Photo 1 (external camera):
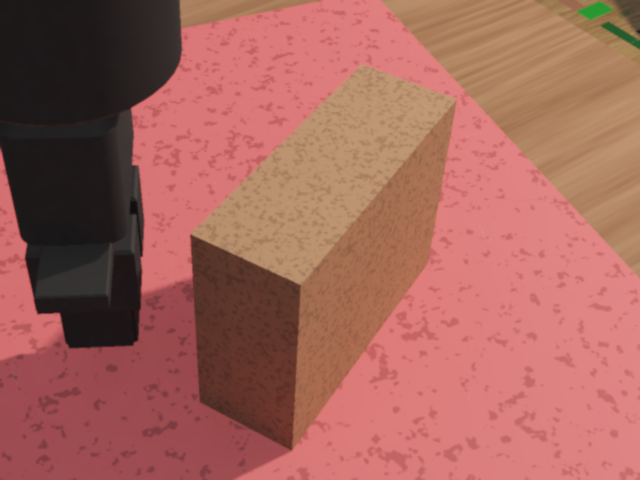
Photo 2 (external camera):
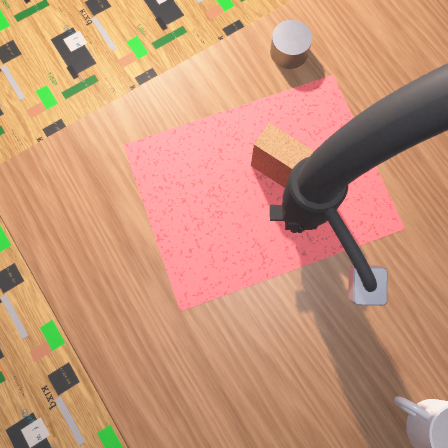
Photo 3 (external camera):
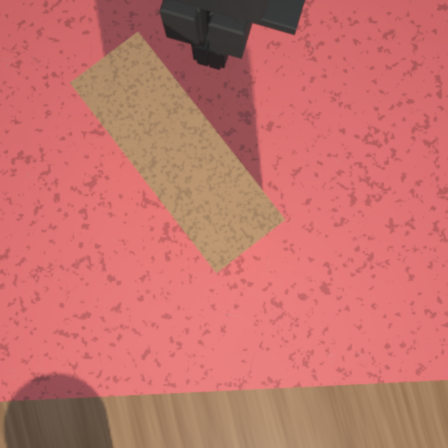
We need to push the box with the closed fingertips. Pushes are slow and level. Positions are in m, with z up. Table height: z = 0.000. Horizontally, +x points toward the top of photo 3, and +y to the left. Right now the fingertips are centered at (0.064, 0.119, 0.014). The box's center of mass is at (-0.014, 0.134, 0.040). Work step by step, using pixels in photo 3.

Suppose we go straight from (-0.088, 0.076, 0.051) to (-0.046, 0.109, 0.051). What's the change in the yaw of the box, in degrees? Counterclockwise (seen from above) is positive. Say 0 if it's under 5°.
Center of mass: (185, 168)
Path: (298, 312) to (232, 227)
The line of the push goes through the center of mass.
That leaves almost no lever to turn it.
Answer: 0
